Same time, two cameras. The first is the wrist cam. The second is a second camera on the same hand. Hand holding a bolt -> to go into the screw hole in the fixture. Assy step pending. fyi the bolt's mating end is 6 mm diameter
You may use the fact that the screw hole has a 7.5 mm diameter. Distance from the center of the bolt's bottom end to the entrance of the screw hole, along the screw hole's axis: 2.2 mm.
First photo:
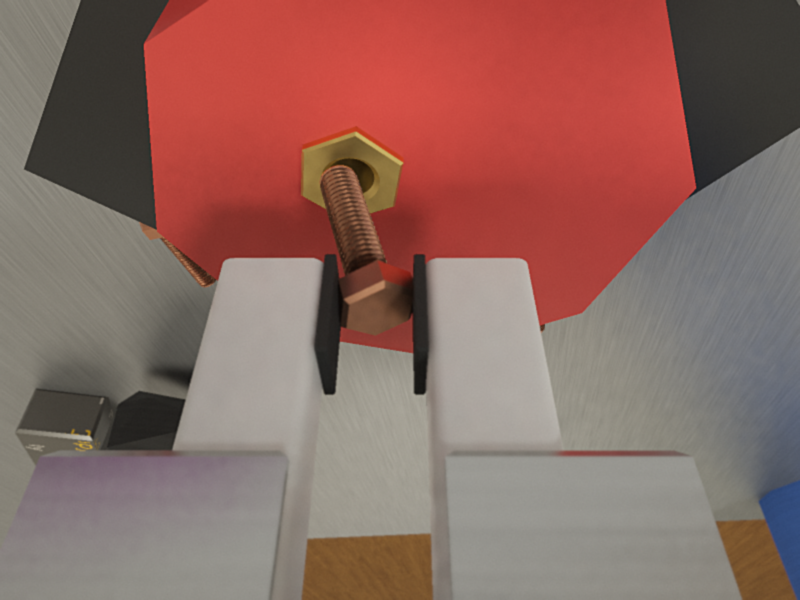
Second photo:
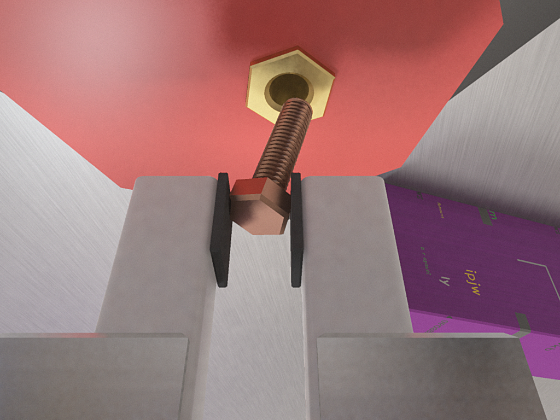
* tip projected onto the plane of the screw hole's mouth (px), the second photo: [297, 102]

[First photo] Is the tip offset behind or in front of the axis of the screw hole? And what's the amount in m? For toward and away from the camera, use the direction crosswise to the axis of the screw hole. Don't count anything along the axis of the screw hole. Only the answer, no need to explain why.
in front, 0.002 m

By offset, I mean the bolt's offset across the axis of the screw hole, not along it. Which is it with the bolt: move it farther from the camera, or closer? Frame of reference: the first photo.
Move it farther from the camera, 2 mm.
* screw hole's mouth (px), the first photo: [350, 181]
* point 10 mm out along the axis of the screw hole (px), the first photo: [346, 225]
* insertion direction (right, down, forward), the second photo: [0.00, -0.78, 0.63]
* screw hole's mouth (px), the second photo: [289, 93]
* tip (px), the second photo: [298, 109]
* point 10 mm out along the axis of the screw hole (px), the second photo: [289, 129]

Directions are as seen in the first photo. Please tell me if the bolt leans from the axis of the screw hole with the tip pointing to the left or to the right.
left

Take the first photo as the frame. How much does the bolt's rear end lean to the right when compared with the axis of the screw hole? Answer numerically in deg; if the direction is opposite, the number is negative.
15
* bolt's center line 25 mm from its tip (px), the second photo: [259, 210]
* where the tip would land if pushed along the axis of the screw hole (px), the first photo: [338, 171]
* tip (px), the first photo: [337, 180]

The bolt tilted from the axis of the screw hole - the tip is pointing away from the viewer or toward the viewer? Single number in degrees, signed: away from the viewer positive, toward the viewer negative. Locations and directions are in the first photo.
3

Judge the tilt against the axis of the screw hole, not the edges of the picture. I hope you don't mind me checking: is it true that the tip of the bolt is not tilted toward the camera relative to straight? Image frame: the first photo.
Yes
